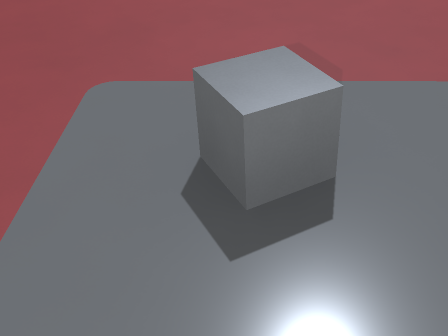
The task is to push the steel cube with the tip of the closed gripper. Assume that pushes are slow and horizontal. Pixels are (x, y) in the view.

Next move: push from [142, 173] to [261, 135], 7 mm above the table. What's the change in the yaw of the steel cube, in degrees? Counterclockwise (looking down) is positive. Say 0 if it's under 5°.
-51
